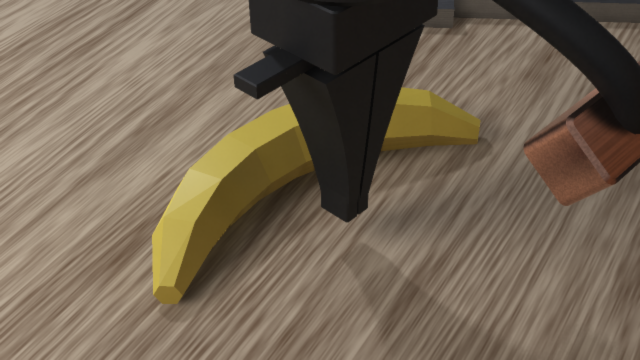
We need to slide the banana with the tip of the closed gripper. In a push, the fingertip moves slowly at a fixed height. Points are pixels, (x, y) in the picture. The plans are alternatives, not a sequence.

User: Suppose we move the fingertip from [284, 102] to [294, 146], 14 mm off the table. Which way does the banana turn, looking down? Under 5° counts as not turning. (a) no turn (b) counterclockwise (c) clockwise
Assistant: a

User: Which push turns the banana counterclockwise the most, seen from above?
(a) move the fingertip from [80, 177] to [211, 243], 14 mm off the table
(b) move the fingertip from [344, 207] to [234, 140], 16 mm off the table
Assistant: (a)
